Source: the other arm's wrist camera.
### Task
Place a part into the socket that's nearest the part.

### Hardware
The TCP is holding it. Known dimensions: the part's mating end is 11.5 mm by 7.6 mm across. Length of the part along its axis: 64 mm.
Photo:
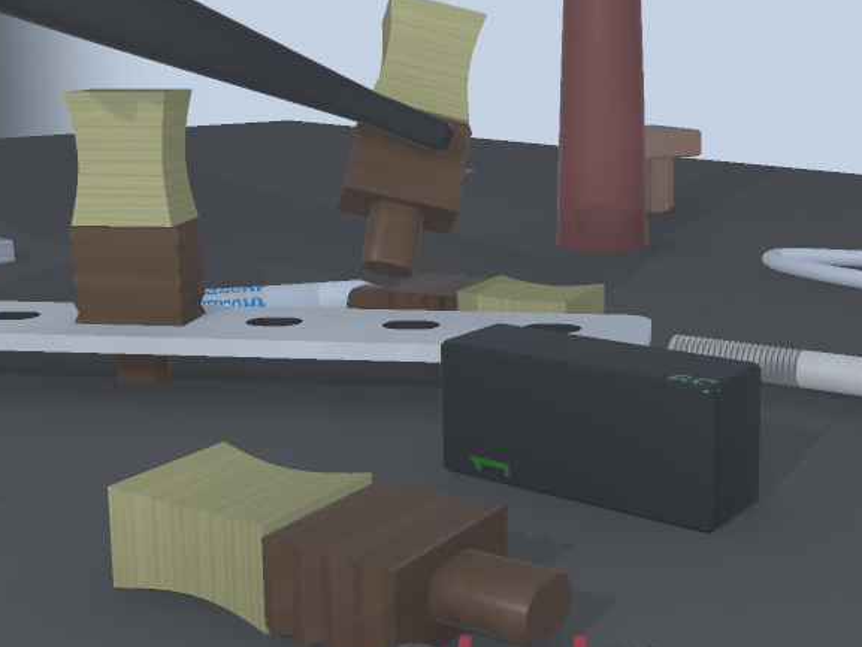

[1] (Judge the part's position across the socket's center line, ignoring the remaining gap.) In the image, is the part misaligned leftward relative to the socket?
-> Yes
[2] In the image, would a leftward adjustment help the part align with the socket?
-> No
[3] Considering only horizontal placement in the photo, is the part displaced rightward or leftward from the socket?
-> It's displaced leftward.
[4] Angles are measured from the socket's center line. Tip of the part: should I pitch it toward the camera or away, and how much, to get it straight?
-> Away, 33°
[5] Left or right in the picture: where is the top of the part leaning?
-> Right
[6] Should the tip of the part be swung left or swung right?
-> It should be swung right.
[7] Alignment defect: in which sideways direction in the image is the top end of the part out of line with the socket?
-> Right
